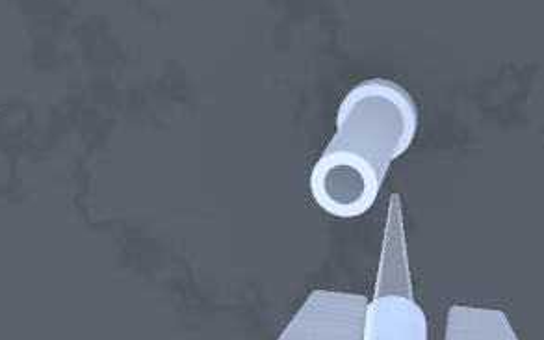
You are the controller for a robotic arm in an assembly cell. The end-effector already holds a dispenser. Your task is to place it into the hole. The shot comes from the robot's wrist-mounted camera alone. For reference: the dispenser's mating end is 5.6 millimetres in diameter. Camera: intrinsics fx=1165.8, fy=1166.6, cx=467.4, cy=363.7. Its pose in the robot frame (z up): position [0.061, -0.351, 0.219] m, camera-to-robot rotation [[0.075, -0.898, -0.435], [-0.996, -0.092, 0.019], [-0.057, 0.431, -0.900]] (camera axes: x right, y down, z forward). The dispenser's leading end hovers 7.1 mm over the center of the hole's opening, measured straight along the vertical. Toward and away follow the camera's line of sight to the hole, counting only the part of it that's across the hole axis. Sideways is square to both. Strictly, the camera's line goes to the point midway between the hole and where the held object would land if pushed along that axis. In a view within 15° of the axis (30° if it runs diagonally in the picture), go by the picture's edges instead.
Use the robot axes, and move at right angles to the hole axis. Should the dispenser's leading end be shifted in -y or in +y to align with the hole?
+y
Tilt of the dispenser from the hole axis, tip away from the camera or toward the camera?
toward
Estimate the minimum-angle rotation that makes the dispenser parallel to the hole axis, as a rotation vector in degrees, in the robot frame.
[-6, 6, 0]
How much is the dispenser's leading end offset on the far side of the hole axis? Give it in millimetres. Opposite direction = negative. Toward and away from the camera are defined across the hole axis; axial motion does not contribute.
-4
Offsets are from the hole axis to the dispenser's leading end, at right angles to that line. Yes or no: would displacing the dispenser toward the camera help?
No
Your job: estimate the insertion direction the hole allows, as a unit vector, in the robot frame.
[0.00, 0.00, -1.00]
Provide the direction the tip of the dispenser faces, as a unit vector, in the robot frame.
[0.10, 0.11, -0.99]
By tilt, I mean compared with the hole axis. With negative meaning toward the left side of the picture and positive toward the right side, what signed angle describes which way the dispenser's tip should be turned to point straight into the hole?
+8°
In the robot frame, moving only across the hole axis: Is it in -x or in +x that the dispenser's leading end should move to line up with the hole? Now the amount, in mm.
-x, 1 mm
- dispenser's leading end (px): (395, 196)
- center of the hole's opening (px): (344, 184)
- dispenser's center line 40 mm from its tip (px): (392, 330)
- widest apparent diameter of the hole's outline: 41 px
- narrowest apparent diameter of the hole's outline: 38 px
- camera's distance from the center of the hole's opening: 18.6 cm
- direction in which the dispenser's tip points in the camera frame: [-0.05, -0.53, 0.85]
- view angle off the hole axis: 19°
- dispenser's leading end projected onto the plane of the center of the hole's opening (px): (400, 182)
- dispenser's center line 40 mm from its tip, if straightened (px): (357, 297)
